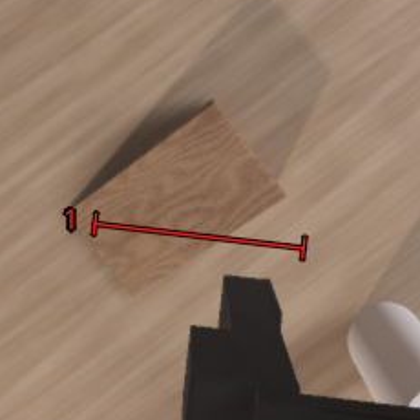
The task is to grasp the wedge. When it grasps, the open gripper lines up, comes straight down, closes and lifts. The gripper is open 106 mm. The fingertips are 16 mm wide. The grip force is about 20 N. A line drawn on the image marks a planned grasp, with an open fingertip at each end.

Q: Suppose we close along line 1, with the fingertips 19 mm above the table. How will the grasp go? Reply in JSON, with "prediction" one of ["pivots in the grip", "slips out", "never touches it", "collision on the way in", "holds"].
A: {"prediction": "slips out"}
